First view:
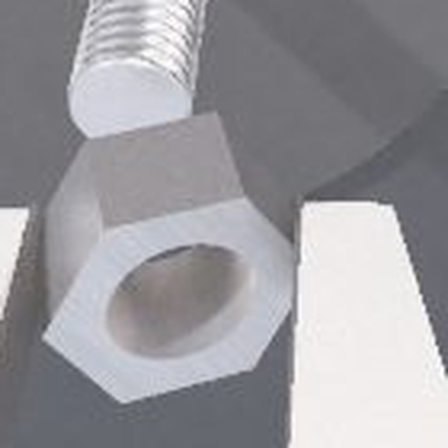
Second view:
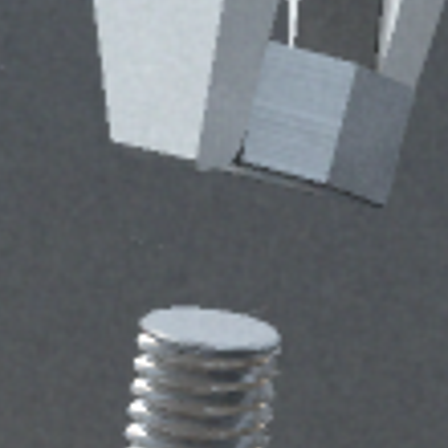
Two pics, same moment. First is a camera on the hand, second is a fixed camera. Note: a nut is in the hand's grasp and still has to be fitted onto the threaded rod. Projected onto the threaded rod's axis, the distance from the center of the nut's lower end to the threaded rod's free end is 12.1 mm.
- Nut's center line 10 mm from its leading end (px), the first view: (181, 300)
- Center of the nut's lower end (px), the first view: (158, 208)
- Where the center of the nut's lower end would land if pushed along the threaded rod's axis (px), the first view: (173, 107)
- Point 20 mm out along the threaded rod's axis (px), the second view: (240, 87)
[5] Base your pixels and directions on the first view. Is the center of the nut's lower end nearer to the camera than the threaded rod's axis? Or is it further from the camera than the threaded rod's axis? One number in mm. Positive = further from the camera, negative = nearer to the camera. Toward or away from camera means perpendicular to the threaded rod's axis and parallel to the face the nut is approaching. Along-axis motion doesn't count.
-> -1.0
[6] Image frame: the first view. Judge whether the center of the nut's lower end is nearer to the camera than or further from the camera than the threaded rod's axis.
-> Nearer
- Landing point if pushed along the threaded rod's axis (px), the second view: (236, 317)
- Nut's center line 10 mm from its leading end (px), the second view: (285, 56)
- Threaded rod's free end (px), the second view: (211, 326)
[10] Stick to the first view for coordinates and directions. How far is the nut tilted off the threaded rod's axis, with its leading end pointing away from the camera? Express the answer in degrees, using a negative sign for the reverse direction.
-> 4
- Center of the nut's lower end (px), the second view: (254, 174)
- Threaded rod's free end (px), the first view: (128, 108)
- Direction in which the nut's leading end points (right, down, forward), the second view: [-0.26, 0.95, -0.16]
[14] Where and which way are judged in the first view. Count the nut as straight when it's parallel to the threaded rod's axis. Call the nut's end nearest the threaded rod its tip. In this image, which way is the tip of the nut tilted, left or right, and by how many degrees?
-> Left, 17 degrees
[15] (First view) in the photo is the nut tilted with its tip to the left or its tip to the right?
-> left
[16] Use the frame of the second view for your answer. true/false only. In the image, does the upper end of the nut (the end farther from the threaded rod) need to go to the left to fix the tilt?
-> true
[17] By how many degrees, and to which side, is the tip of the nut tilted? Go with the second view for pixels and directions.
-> 8° to the left
